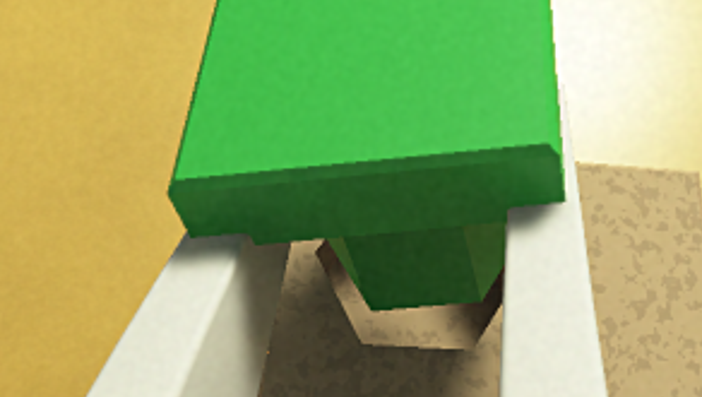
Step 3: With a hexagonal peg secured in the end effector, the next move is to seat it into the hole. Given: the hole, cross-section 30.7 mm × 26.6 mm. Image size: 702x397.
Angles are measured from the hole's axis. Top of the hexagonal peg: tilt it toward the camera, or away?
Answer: Toward
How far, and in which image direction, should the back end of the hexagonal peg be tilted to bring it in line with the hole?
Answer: 18° to the right
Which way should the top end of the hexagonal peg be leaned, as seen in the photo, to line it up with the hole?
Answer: Right
